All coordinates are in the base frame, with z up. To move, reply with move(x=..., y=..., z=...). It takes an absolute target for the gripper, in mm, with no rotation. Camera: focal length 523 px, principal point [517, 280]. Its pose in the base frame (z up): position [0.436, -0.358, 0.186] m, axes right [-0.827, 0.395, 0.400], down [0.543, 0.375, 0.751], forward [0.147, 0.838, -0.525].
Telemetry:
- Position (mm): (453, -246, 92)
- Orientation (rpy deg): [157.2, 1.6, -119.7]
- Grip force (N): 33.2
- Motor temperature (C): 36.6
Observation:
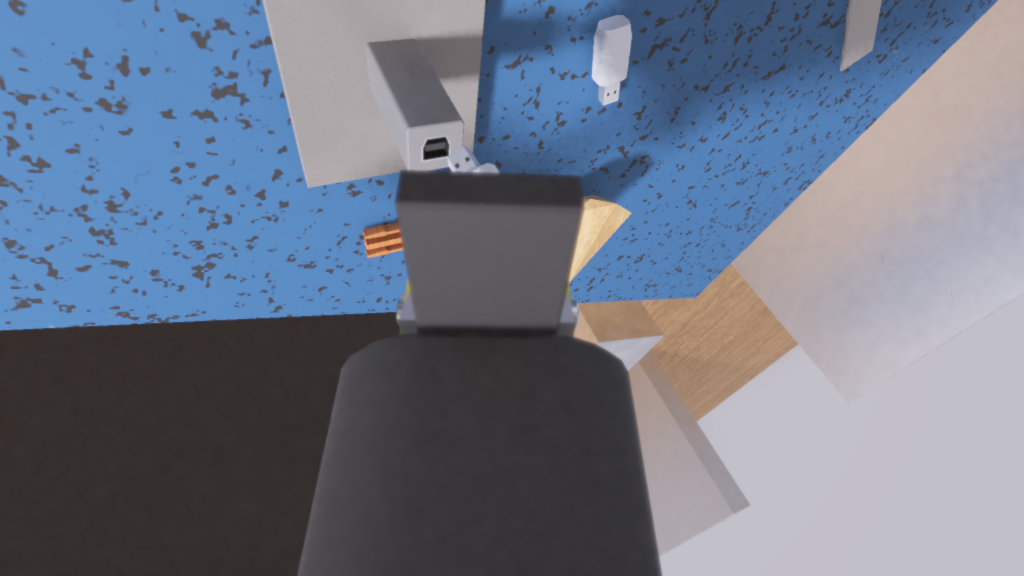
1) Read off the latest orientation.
[157.2, 1.6, -119.7]
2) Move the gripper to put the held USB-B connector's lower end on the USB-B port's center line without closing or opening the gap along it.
move(x=458, y=-248, z=92)
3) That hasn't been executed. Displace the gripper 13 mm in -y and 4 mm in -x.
move(x=449, y=-259, z=92)
